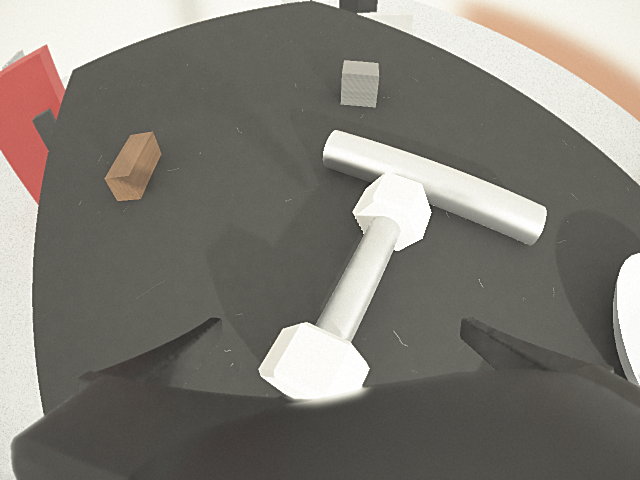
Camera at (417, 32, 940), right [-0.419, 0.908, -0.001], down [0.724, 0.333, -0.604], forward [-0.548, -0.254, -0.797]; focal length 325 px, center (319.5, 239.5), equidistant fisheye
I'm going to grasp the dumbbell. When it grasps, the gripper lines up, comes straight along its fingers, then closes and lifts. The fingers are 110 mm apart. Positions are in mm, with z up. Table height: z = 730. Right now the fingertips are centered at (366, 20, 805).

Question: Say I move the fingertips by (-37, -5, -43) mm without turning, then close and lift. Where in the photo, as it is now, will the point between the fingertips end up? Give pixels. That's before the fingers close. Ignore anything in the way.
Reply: (355, 302)

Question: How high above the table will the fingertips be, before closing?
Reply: 32 mm

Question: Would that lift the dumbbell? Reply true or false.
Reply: false

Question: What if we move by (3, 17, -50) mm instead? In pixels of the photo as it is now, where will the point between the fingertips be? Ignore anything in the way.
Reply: (363, 377)

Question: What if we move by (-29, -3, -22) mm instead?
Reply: (358, 299)
